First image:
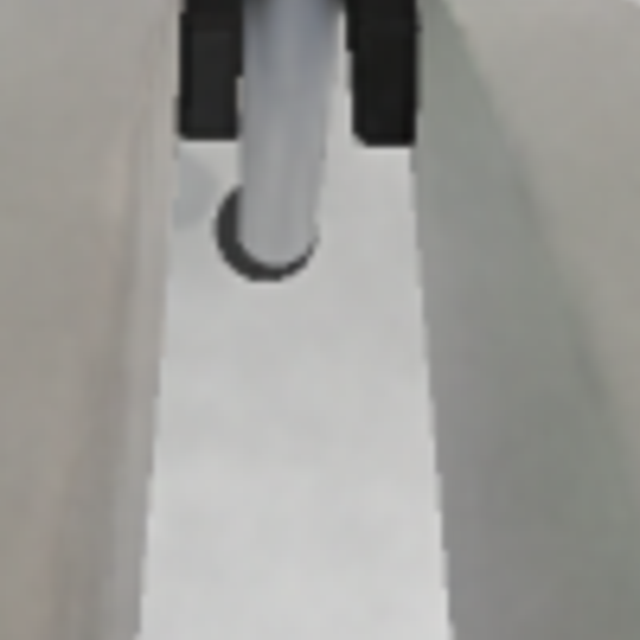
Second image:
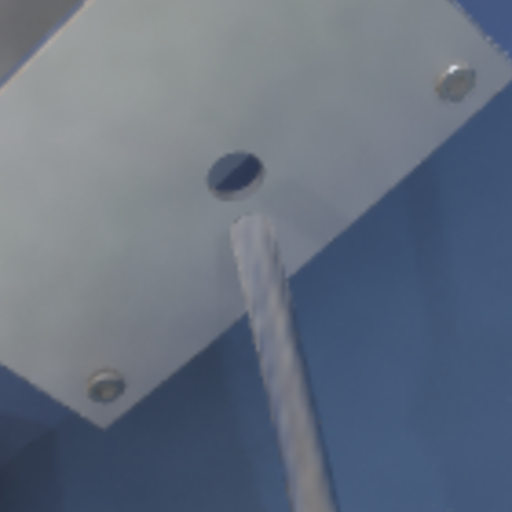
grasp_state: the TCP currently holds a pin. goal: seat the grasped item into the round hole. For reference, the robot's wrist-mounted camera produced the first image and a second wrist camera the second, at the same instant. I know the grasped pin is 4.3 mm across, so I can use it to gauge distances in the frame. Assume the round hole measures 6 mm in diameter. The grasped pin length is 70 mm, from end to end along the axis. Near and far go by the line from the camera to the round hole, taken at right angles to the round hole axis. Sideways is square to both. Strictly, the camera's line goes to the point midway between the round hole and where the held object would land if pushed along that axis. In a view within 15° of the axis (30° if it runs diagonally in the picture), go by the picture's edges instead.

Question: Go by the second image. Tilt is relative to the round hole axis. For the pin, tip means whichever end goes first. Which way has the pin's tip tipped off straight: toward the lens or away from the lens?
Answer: Toward the lens, by 17°.
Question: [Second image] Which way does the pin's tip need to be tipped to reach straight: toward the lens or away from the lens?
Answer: Away from the lens, by 17°.
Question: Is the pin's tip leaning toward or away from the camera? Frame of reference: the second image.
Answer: It's leaning toward the camera.
